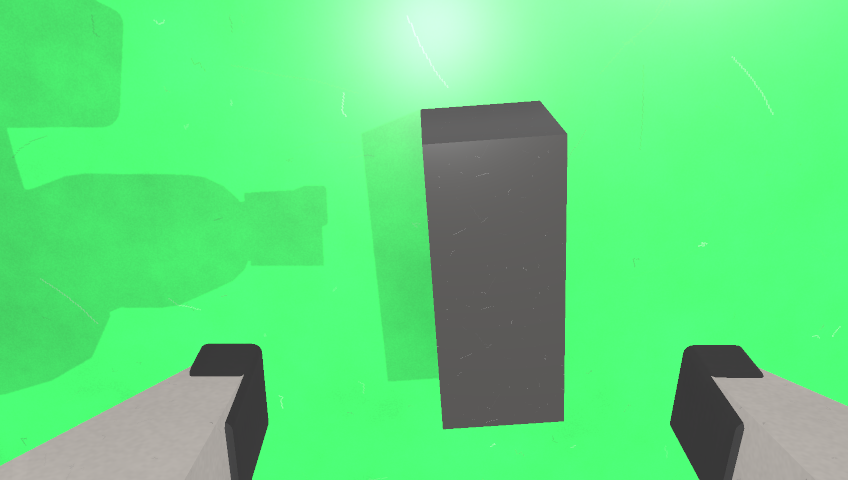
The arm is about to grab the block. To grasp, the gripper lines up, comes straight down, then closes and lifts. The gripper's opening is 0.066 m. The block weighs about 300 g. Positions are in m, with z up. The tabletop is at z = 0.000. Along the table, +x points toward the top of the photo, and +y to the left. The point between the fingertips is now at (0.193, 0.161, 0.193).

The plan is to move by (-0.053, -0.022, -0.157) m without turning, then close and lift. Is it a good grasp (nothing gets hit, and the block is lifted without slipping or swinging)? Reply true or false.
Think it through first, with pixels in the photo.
Open fingertips: (409, 265) and (572, 266)
Their height above the table: 0.035 m
Way in: clear.
The fingers overlap it by 0.020 m from their tips.
Width at the pads: 0.050 m
Once gripped, the pads press on it about 5° from head-on.
Weight: about 300 g
Center of mass: (491, 264), 0.004 m horizontally from the middle of where it's gripped
The pads can hold that.
Answer: true
